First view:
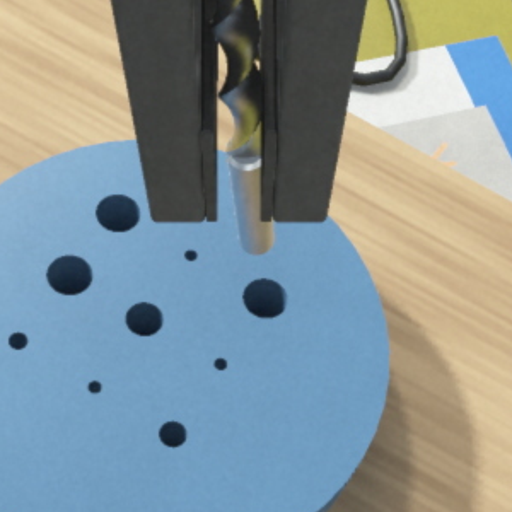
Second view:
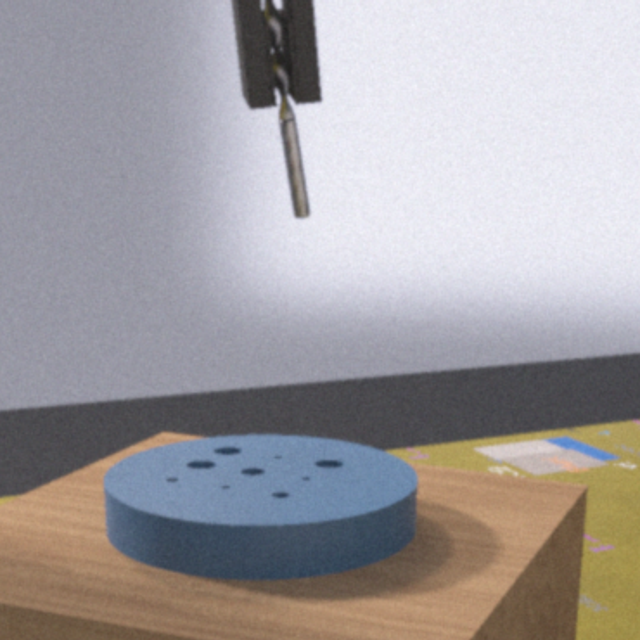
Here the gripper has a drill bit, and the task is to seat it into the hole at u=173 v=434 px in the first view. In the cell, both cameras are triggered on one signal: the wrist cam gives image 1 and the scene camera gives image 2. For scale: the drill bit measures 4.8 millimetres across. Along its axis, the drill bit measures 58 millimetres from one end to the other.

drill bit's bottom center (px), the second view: [302, 217]
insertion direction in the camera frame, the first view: [-0.12, 0.41, 0.90]
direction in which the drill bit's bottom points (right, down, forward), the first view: [0.06, 0.28, 0.96]
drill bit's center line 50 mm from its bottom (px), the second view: [272, 22]
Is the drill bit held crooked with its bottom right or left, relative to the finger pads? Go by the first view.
right
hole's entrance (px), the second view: [281, 495]
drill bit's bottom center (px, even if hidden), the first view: [256, 239]
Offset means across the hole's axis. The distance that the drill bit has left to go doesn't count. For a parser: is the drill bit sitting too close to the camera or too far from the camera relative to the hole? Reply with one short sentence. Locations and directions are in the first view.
It is too close to the camera.
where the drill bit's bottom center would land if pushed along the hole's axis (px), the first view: [202, 452]
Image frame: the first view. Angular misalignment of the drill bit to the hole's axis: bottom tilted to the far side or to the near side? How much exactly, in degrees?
far side, 10.3°
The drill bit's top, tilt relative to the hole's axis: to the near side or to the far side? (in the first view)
near side
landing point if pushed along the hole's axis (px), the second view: [302, 498]
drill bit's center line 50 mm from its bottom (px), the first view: [234, 30]
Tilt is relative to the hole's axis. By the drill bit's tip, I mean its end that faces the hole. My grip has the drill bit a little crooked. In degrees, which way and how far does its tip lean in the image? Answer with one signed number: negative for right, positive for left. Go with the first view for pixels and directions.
-8.3°
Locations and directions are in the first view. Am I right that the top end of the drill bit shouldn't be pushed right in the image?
No
